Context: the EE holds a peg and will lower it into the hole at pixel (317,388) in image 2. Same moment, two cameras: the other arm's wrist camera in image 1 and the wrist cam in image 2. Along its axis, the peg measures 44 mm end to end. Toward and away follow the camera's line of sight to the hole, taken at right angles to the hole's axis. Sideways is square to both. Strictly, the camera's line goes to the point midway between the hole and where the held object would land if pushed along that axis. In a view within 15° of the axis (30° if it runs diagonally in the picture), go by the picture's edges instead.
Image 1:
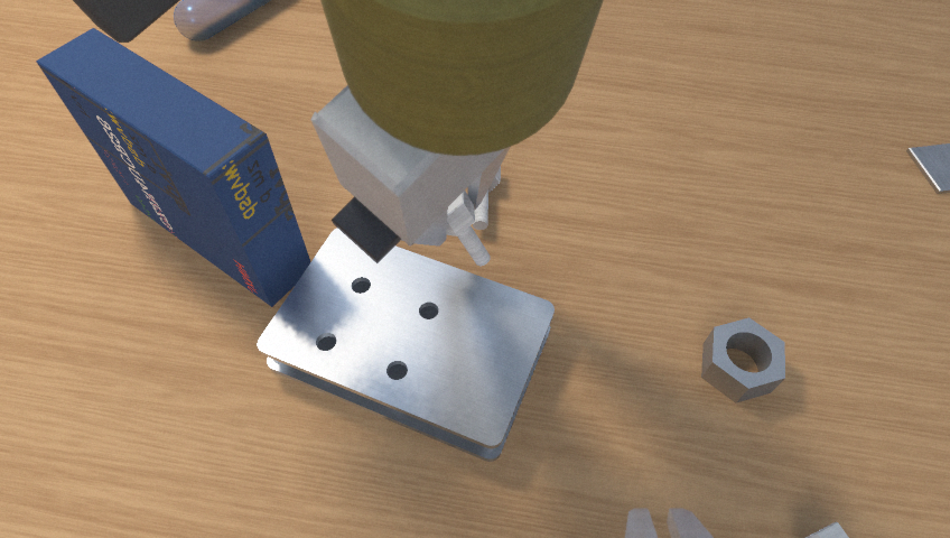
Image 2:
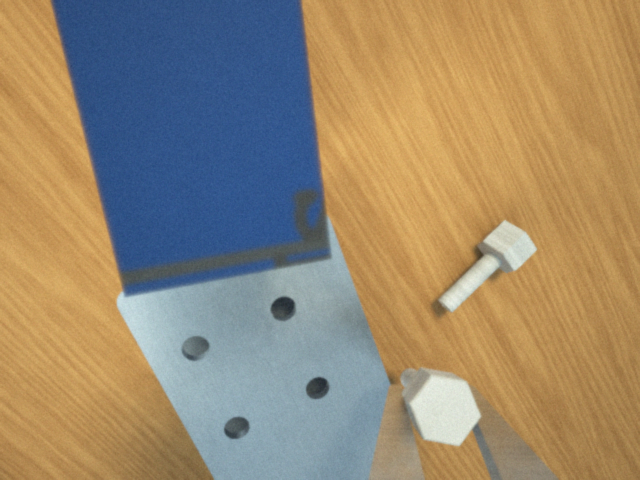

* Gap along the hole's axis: 2.8 mm
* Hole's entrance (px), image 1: (428, 310)
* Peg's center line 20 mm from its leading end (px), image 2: (423, 390)
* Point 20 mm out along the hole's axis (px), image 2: (331, 421)
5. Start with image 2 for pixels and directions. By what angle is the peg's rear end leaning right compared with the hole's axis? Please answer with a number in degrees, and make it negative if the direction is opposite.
-1
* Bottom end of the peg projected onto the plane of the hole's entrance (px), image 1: (482, 262)
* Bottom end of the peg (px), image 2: (410, 378)
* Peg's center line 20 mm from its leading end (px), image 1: (466, 234)
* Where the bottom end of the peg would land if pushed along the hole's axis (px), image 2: (407, 374)
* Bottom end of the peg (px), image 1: (482, 259)
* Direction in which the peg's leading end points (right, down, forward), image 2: [0.00, 0.14, 0.99]
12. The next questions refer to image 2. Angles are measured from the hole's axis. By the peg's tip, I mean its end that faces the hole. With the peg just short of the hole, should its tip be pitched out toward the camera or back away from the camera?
Out toward the camera
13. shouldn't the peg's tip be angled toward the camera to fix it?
yes
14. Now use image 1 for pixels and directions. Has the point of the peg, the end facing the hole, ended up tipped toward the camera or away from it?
Toward the camera
